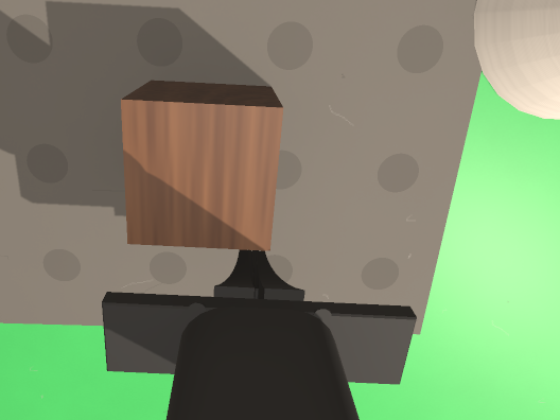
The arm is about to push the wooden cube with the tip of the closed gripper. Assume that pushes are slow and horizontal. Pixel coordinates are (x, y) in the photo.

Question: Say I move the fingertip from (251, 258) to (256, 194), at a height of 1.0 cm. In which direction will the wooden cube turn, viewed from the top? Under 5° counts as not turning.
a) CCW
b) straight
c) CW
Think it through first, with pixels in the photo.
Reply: In the photo, it goes mostly up.
The center of mass is at (205, 158). Projected to the push's height, it's at (207, 149).
The push's line passes right of the center of mass.
Pushing up, right of the center of mass, turns it counterclockwise.
Answer: a
